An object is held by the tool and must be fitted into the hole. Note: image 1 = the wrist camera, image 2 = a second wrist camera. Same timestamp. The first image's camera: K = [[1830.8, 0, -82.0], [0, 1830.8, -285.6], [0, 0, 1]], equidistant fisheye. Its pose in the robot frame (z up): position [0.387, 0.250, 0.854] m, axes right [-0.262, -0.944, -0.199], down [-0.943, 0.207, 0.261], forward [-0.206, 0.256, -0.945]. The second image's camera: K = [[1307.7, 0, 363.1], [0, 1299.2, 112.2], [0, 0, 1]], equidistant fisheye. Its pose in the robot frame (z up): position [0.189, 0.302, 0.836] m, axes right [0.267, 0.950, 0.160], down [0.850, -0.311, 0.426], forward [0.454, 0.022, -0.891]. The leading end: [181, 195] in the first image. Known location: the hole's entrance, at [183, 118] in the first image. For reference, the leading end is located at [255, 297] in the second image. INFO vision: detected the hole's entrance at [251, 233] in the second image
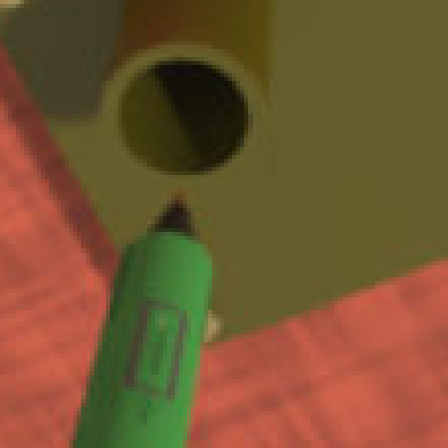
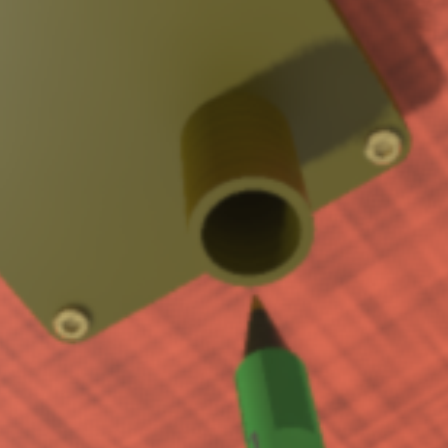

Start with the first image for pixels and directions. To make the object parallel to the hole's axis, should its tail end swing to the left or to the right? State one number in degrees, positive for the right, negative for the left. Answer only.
+1
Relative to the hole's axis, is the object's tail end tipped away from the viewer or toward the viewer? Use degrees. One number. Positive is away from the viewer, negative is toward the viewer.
-3
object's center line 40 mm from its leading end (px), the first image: [139, 394]
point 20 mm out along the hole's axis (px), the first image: [170, 203]
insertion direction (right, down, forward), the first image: [0.20, -0.26, 0.94]
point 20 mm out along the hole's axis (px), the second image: [263, 304]
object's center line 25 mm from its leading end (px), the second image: [278, 413]
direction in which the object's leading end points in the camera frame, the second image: [-0.18, -0.47, 0.86]
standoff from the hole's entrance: 18.0 mm
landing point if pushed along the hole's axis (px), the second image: [244, 234]
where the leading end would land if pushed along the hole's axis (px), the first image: [191, 119]
